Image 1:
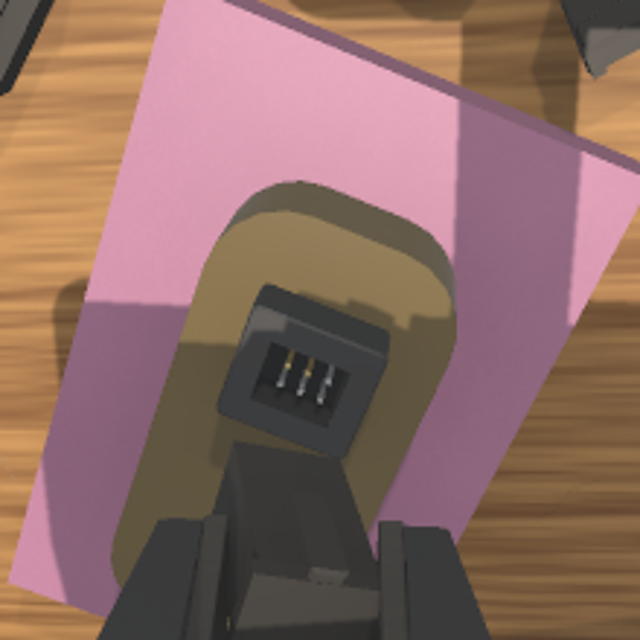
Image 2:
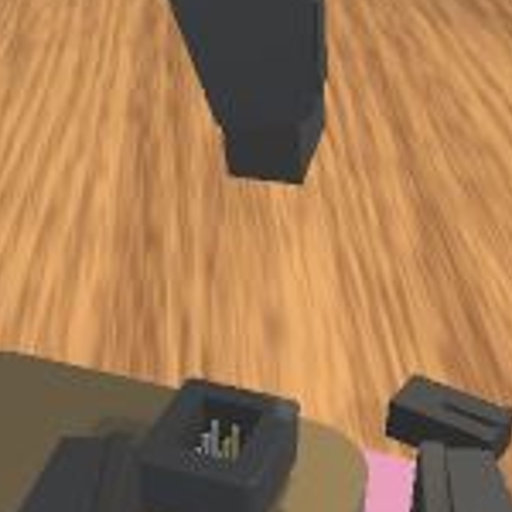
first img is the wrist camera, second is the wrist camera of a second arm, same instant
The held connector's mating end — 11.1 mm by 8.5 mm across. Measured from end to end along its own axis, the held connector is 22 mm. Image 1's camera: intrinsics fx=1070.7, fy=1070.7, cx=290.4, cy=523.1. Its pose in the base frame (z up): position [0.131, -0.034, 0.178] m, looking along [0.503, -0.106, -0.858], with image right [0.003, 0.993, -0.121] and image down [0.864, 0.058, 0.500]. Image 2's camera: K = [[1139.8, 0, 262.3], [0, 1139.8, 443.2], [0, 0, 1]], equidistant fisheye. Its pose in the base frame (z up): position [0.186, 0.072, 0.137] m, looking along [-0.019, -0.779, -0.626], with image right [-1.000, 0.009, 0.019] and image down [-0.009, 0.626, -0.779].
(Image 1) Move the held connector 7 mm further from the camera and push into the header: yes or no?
No. Tilt the held connector's tail end 16.2° to the left, pivoting on its tip. Turn it 3.9° clockwise, as seen from its tail end. Then make that move, and slide it straight in.
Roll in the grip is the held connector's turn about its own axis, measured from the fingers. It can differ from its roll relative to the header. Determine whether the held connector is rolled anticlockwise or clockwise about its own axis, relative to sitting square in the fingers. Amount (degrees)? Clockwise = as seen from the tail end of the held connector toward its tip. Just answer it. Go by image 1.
clockwise, 15.9°
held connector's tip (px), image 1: (275, 483)
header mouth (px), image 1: (299, 386)
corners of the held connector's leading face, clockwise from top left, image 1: (233, 438), (339, 457), (314, 525), (212, 509)
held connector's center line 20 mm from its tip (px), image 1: (307, 610)
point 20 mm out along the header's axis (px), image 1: (281, 450)
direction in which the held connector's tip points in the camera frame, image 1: [-0.15, -0.57, 0.81]
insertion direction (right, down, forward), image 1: [0.12, -0.50, 0.86]
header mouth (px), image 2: (218, 426)
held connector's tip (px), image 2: (277, 151)
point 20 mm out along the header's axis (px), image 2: (218, 300)
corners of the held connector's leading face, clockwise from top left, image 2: (255, 117), (325, 126), (302, 187), (227, 177)
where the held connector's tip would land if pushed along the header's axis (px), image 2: (269, 437)
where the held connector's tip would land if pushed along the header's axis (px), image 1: (316, 339)
